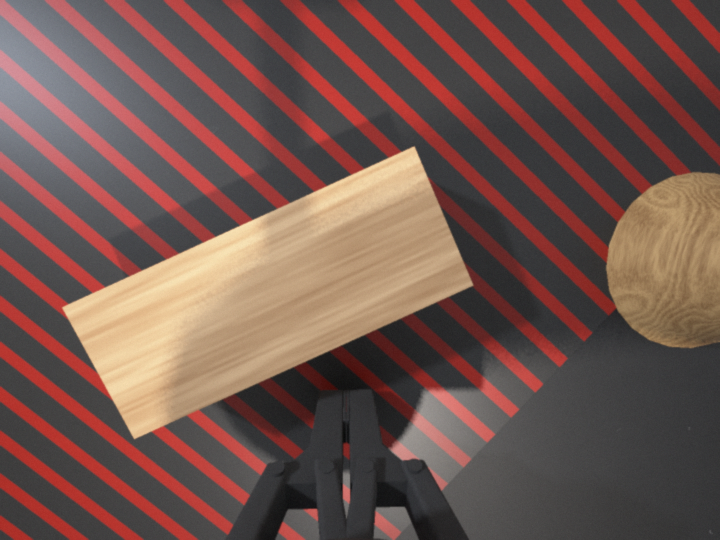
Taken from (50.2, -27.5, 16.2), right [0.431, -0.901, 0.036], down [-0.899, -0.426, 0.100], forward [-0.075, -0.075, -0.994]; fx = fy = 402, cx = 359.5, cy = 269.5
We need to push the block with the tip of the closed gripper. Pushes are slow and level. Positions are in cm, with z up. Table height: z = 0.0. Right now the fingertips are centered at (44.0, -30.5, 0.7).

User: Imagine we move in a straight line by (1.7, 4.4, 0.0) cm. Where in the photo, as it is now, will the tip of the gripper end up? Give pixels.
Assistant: (261, 317)

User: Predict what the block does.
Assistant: It slides, and turns clockwise by about 20° (seen from above).

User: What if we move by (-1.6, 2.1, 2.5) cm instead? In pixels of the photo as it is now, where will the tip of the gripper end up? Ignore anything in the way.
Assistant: (270, 449)

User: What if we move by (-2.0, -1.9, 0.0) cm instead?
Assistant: (366, 463)
